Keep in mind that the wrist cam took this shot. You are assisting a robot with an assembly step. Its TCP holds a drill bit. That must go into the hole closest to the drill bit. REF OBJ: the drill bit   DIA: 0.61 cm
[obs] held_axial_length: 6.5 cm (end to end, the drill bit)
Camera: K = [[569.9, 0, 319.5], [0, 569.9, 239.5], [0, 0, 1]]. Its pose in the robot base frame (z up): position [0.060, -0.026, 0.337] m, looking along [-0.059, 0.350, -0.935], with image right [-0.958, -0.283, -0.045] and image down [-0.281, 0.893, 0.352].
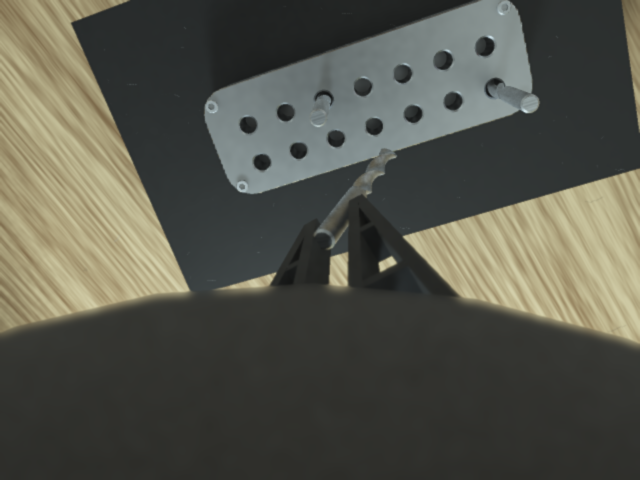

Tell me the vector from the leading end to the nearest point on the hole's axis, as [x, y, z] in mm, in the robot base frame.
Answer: [3.5, -1.0, 0.0]

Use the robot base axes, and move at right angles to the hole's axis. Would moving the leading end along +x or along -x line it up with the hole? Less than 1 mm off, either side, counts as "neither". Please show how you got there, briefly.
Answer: Move right ≈ -3.1 mm, along [-0.96, -0.28, 0.00]
Move toward the bottom of the picture ≈ -1.9 mm, along [-0.28, 0.96, 0.00]
x: -3.1 × -0.96 + -1.9 × -0.28 = 3.5 mm
So: +x

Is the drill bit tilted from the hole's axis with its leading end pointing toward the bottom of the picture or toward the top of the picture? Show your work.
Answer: Leading end at (388, 153)
50 mm back along its center line: (341, 215)
If it were straight, that would be at (401, 192)
The difference has a component of 27.9 px toward the bottom of the picture
At about 3.48 px/mm, that's 27.9 / 3.48 = 8.0 mm
Its back end leans asin(8.0 / 50) = 9° that way, so its leading end points toward the top of the picture
So: Up

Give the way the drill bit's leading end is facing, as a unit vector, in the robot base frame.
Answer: [-0.26, -0.24, -0.93]

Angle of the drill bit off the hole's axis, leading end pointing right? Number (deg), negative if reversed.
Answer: 19

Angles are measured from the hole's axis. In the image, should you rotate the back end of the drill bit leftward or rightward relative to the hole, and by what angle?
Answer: Rightward, 19°

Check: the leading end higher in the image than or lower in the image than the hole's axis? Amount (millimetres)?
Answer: Lower, 1.9 mm

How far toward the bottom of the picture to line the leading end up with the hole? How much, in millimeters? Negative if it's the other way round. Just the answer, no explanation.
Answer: -1.9

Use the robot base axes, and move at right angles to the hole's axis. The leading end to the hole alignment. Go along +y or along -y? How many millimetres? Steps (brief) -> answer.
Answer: Move right ≈ -3.1 mm, along [-0.96, -0.28, 0.00]
Move toward the bottom of the picture ≈ -1.9 mm, along [-0.28, 0.96, 0.00]
y: -3.1 × -0.28 + -1.9 × 0.96 = -1.0 mm
So: -y, 1.0 mm

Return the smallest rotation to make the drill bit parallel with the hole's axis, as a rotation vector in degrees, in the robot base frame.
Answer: [14, -15, 0]

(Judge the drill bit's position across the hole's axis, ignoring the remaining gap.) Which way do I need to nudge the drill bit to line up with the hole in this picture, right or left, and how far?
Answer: Left, 3.1 mm
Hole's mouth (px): (374, 126)
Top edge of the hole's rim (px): (374, 118)
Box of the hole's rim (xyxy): [365, 118, 383, 135]
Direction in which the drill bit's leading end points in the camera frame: [0.36, -0.47, 0.80]
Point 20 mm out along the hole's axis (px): (376, 135)
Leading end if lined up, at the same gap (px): (380, 147)
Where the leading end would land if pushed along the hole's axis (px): (381, 131)
